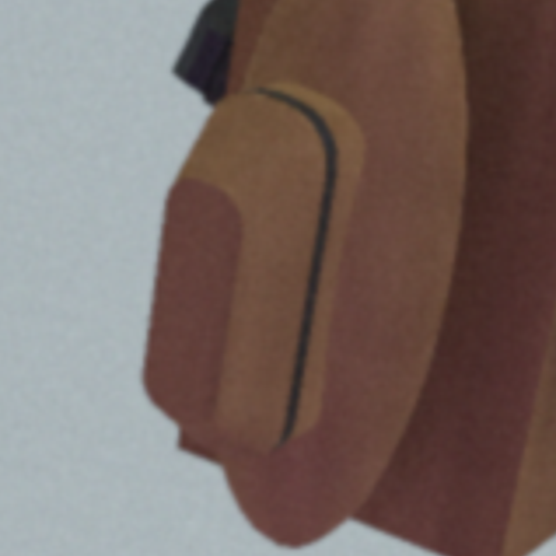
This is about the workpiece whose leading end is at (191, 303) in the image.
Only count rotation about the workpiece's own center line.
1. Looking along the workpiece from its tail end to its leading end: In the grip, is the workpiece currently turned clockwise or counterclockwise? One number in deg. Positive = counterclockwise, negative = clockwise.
-17
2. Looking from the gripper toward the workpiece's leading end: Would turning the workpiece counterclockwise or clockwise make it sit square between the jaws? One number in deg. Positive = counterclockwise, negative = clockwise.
17
